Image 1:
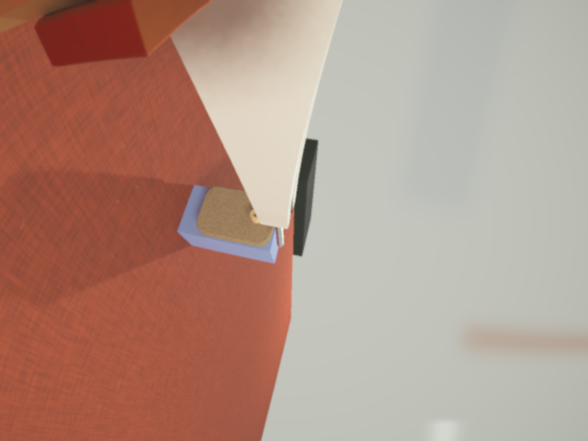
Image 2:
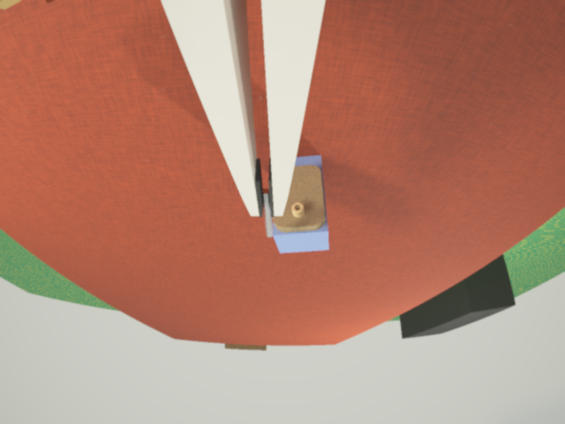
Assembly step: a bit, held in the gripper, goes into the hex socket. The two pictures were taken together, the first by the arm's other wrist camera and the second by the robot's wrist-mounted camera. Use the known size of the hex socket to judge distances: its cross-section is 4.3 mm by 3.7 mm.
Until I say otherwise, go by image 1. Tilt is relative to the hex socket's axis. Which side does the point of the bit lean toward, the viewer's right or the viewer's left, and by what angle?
The viewer's left, 4°

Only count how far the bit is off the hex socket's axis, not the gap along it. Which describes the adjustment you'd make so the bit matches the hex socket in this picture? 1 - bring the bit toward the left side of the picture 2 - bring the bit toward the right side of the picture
1

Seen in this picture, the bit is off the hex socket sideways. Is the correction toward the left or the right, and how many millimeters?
Toward the left, 7.9 mm

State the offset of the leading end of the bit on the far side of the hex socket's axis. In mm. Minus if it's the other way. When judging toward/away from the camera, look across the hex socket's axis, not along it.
-23.0

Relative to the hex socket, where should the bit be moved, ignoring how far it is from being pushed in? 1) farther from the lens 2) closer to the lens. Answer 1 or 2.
1

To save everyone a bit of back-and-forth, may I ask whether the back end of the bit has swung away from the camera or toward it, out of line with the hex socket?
Away

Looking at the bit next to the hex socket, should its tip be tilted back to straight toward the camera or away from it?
Its tip should be tilted back away from the camera.

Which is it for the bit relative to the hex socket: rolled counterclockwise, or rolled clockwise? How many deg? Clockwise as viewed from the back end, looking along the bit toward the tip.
Hard to tell from this view: somewhere between 24° clockwise and 14° counterclockwise. I'd look again from closer, or from another side.
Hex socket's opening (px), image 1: (255, 213)
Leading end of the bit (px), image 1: (280, 244)
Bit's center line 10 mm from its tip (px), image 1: (279, 235)
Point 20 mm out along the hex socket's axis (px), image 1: (250, 198)
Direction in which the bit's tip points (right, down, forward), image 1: [0.00, 0.52, 0.86]
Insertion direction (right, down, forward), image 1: [0.03, 0.38, 0.92]
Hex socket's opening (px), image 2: (297, 207)
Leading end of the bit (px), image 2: (269, 234)
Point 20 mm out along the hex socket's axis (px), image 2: (293, 187)
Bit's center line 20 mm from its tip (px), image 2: (268, 216)
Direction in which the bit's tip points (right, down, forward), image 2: [0.00, 0.52, 0.86]
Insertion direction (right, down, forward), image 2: [0.15, 0.51, 0.85]
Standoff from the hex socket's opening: 2.8 mm
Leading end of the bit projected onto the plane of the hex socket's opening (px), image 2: (270, 237)
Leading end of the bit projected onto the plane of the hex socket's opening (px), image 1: (280, 246)
